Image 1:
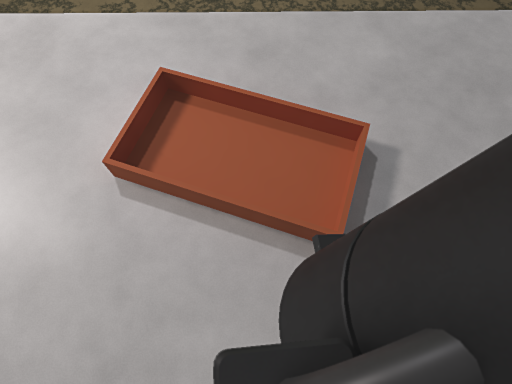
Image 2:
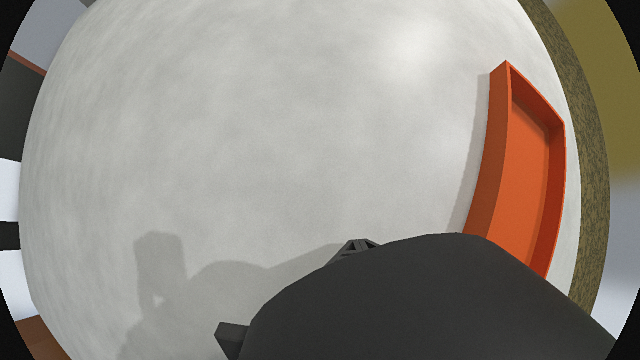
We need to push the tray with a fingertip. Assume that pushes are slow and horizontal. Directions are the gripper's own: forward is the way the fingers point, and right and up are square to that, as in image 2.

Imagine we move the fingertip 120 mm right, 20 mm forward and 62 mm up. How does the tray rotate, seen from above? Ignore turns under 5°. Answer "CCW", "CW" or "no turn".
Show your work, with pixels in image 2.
The push goes from [357, 248] to [507, 131].
In image 2, it goes mostly right.
The center of mass is at [524, 189].
The push's line passes above the center of mass.
Pushing right, above the center of mass, turns it clockwise.
Answer: CW
